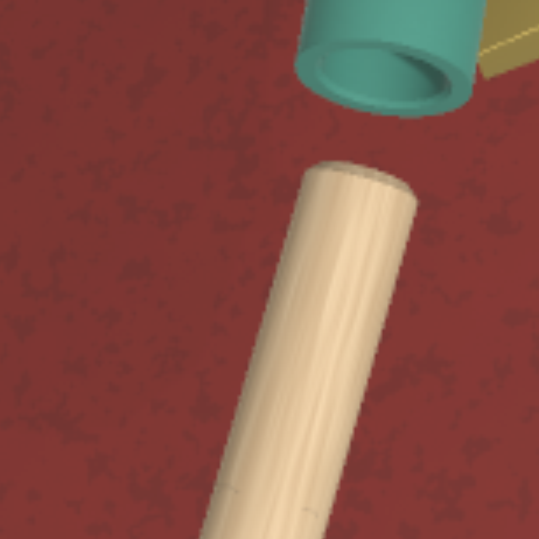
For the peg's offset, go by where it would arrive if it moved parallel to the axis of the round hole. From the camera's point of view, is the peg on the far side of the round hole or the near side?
The far side
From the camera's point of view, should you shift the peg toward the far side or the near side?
The near side
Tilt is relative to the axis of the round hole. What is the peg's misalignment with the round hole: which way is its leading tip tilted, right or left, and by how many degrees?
Right, 6 degrees
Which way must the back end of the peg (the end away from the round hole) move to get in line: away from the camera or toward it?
Toward it
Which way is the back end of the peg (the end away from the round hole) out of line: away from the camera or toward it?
Away from the camera
